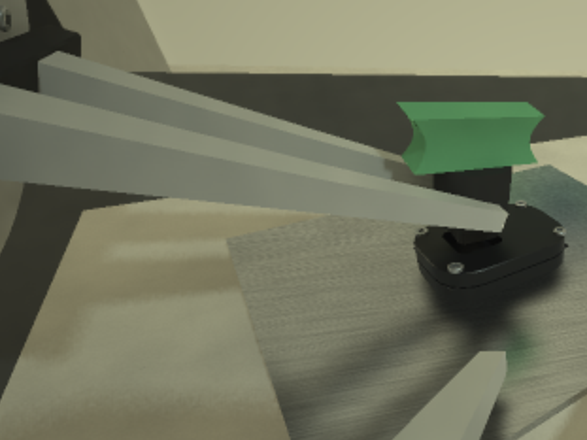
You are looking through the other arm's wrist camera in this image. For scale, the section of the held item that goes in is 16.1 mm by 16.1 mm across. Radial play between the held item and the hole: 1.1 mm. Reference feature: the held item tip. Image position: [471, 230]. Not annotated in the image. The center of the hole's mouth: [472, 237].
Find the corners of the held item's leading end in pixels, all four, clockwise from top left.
[443, 222], [481, 216], [498, 237], [460, 245]

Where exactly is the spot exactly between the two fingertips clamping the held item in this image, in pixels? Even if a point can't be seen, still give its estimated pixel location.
[485, 202]

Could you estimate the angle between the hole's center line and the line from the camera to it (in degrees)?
59°

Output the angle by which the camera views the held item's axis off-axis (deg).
56°

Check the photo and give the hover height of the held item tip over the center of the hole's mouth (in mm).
3.4 mm

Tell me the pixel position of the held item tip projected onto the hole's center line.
[471, 230]

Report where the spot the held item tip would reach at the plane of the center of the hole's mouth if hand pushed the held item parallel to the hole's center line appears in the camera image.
[472, 237]

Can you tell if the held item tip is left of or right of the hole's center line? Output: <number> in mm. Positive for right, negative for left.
0.0

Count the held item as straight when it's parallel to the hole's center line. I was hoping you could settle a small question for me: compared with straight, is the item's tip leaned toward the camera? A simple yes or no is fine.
No

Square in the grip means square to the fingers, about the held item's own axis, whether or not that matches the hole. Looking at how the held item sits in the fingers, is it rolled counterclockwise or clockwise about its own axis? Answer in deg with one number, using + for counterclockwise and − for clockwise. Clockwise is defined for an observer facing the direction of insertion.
2

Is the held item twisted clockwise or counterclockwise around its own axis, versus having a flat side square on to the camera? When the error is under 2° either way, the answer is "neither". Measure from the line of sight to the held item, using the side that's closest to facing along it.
counterclockwise
